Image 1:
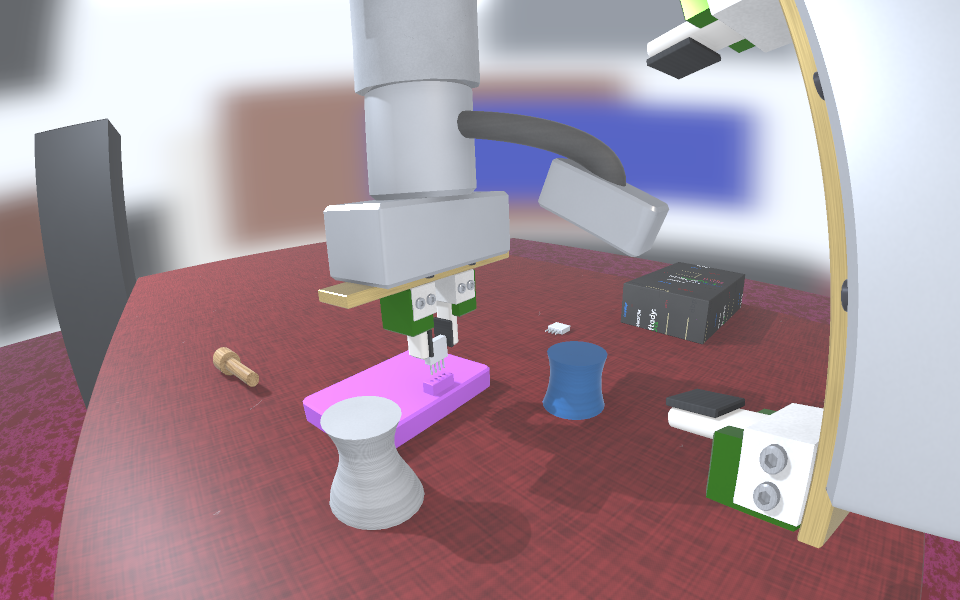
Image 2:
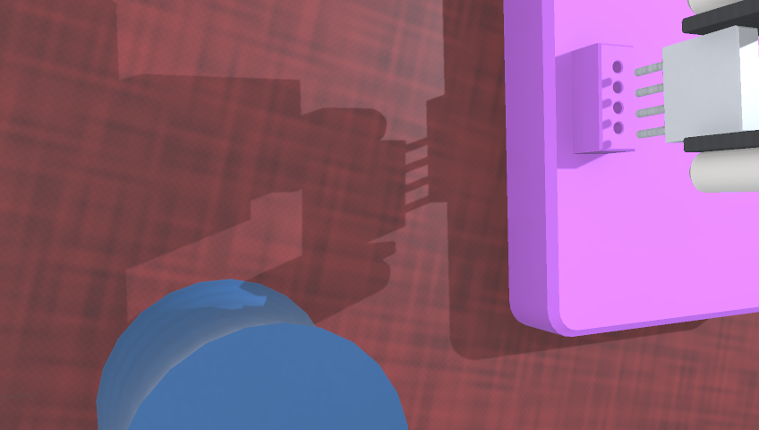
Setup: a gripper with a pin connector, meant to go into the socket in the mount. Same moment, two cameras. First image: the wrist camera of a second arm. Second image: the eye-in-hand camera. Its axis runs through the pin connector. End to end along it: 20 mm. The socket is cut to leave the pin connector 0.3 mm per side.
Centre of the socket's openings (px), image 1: (438, 377)
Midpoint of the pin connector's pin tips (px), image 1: (437, 371)
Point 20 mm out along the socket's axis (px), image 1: (436, 346)
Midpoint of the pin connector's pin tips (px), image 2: (638, 103)
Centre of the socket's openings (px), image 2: (618, 97)
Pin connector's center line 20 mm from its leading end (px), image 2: (747, 79)
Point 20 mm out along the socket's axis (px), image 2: (719, 77)
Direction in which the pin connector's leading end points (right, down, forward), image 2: [-0.40, 0.01, 0.91]
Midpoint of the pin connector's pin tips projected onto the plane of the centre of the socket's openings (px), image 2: (624, 106)
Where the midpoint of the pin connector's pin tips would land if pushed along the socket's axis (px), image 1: (438, 375)

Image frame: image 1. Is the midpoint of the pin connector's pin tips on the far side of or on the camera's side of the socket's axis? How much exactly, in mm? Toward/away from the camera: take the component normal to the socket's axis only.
Far side, 2 mm

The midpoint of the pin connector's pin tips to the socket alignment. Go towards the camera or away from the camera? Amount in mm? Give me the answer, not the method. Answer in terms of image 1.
Towards, 2 mm

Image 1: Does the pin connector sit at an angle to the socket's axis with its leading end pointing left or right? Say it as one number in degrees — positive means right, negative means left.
+2

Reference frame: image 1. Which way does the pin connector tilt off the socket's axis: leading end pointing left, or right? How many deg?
Right, 2 deg
